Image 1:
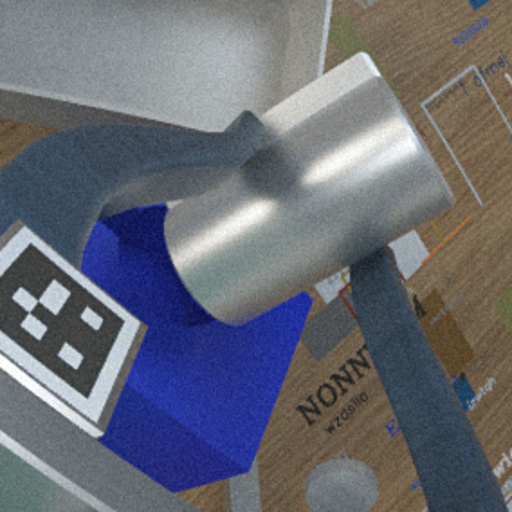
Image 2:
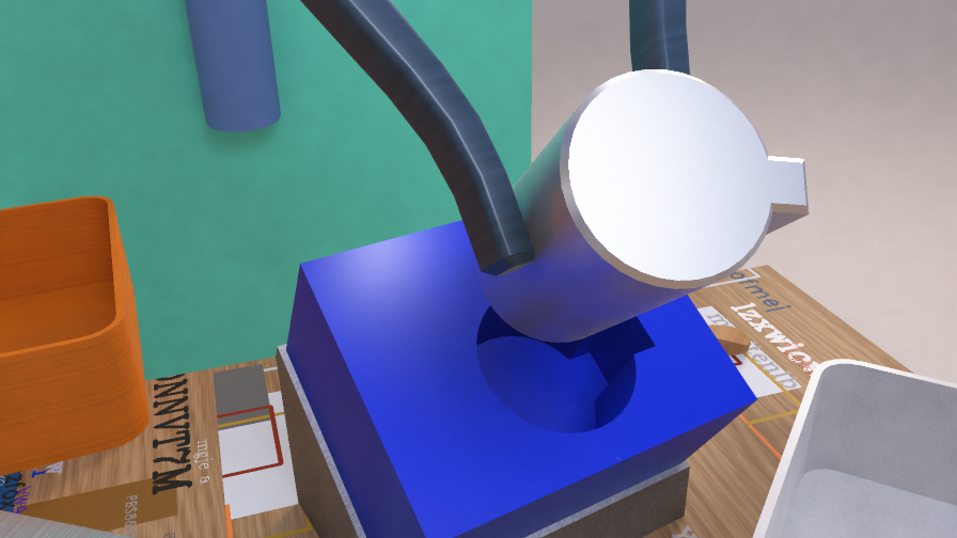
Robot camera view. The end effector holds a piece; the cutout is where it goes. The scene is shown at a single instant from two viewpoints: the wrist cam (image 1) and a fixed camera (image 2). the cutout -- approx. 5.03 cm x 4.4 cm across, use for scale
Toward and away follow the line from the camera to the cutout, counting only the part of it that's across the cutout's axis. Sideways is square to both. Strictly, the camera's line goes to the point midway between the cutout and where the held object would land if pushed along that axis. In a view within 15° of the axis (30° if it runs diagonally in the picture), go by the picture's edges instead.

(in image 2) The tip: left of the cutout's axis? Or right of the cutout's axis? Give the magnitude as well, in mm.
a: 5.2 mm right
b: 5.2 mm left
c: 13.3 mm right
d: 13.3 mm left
d
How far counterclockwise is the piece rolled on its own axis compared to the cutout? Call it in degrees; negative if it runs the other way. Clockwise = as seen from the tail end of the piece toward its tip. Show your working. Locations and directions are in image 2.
Across its tip, its midline runs from (552, 191) to (554, 337)
Matched to the cutout, that would run from (525, 195) to (582, 332)
So it's rolled about 23° clockwise
Answer: -23
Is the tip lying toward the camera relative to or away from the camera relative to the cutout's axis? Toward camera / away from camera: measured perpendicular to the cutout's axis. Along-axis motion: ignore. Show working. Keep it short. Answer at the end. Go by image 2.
Image 2: tip at (553, 263), cutout at (557, 354)
Image 1: tip at (207, 265), cutout at (177, 264)
Let g be the gap along the axis, d the offset away from image 2's camera, and s the offset to the right in image 2
s ≈ -13.3 mm
In image 2 it looks 17.7 mm out along the axis: 0.57 g + 0.82 d + 0.04 s = 17.7
In image 1 it looks 6.4 mm out along the axis: 0.67 g - 0.54 d + 0.51 s = 6.4
Solving: g = 24.1 mm, d = 5.5 mm
Answer: away
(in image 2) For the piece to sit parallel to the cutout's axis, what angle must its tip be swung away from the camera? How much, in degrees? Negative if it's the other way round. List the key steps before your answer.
If it were straight, the piece would be seen about 39° from end-on
It's seen about 21° from end-on
Its tail end leans 39 - 21 = 18° toward the camera, so its tip points away from the camera
Answer: -18
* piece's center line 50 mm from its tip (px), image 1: (356, 175)
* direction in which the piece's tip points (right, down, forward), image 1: [-0.81, 0.46, 0.35]
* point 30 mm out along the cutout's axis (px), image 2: (599, 295)
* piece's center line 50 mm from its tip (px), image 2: (630, 205)
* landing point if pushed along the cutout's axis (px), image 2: (524, 312)
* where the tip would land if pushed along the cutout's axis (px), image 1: (164, 298)
